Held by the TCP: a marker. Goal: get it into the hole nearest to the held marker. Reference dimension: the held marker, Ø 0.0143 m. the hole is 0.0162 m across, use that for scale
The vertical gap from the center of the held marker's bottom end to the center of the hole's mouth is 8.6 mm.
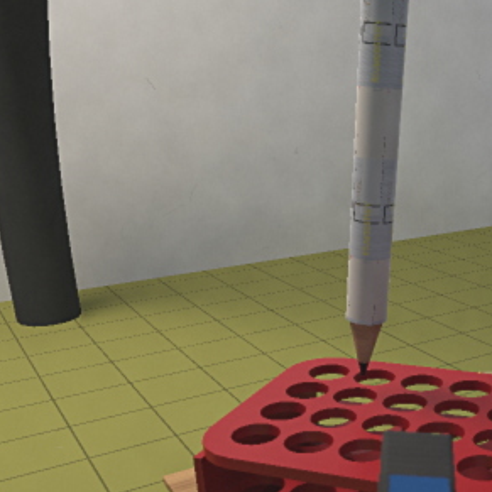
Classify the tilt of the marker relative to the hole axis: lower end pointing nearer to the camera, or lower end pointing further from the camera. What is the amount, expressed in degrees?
1° further
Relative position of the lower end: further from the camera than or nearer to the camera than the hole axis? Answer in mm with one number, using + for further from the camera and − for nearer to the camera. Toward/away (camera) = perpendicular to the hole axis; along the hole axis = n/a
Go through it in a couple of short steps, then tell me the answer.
Lower end at [362, 374], hole at [355, 396]
Gap along the axis ≈ 8.6 mm
Pushed straight in, it lands at [363, 396]
Its miss has a component of 0.8 px nearer to the camera
Scale that way ≈ 1.09 px/mm
Offset = 0.8 / 1.09 = 0.7 mm
Answer: -0.7
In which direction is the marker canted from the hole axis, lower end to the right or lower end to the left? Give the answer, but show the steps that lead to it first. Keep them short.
Lower end at [362, 374]
50 mm back along its center line: [371, 237]
If it were straight, that would be at [357, 237]
The difference has a component of 13.8 px to the right
At about 2.97 px/mm, that's 13.8 / 2.97 = 4.6 mm
Its upper end leans asin(4.6 / 50) = 5° that way, so its lower end points to the left
Answer: left
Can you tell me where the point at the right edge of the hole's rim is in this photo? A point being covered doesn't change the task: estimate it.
[377, 395]
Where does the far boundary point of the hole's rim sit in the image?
[354, 387]
